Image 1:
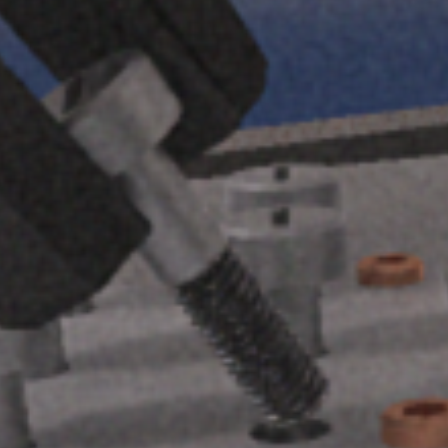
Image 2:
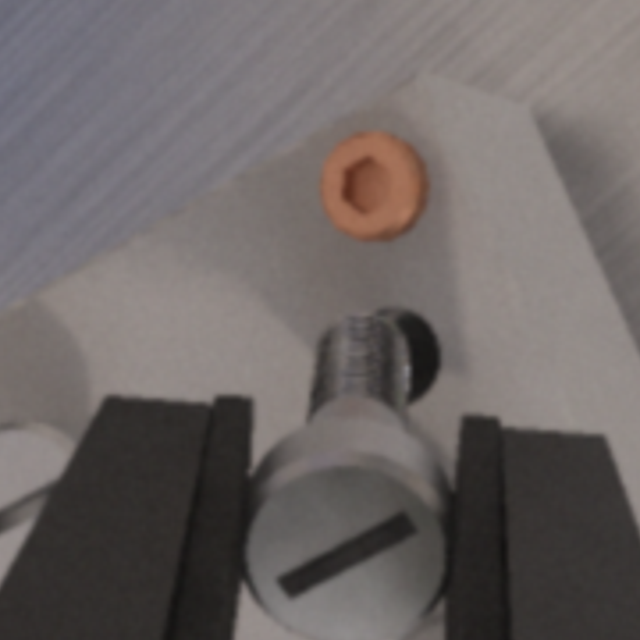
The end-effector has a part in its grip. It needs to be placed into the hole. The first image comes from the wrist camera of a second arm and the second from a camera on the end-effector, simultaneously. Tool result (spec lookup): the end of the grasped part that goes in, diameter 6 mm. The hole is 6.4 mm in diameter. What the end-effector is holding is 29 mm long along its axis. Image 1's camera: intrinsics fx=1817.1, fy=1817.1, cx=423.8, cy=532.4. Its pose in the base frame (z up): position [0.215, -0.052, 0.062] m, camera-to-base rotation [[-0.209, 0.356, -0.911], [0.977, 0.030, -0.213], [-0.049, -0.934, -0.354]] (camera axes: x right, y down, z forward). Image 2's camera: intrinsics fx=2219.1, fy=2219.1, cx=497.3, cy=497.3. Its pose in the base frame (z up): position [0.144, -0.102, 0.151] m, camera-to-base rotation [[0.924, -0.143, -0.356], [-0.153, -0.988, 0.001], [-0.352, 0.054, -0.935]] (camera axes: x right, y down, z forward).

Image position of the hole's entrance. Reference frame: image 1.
x=290, y=430

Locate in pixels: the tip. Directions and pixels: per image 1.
x=300, y=405

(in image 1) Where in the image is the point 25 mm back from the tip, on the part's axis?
x=105, y=137

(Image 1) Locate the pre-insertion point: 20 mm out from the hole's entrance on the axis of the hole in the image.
x=269, y=165

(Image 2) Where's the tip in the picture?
x=362, y=354

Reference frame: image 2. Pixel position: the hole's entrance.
x=394, y=357

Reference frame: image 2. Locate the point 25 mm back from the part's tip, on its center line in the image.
x=348, y=524

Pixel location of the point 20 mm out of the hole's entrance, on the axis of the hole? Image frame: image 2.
x=251, y=355

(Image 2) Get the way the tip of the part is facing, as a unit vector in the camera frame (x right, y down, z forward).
[-0.03, -0.42, 0.91]

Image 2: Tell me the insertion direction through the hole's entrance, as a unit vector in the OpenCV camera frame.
[0.35, -0.05, 0.93]

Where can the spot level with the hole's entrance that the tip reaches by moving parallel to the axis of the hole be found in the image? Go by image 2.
x=372, y=354

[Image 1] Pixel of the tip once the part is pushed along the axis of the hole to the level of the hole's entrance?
x=301, y=424

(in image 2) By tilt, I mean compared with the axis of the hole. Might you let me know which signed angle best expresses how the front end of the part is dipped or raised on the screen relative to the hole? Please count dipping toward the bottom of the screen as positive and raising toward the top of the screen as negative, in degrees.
-21.3°

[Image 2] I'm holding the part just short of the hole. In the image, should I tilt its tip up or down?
Down

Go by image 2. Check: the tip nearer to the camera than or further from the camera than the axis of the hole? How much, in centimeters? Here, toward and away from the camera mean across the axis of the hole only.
further, 0.16 cm

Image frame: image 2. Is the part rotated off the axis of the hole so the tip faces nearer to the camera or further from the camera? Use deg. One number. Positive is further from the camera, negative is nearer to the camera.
22.6

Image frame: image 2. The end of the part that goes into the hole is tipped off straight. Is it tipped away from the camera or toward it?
away

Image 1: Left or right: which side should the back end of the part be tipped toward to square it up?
Right

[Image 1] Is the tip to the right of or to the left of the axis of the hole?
right
